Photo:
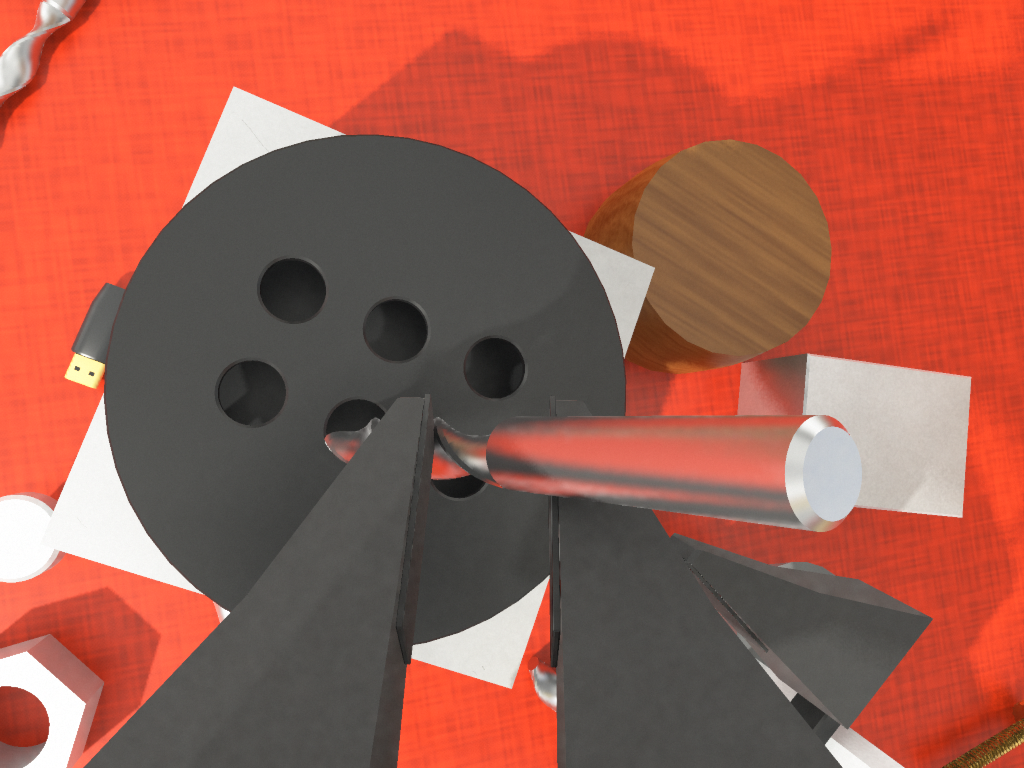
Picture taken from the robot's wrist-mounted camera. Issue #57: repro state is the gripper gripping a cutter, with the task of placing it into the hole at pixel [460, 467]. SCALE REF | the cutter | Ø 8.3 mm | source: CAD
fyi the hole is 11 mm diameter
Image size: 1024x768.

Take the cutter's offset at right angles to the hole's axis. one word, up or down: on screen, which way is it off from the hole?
up
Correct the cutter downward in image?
Yes
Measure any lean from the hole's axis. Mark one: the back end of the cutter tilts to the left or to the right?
right
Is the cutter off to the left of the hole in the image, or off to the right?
It's off to the left.
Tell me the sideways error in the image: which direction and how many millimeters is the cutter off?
Left, 20 mm
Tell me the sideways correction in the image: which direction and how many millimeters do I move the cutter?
Right, 20 mm
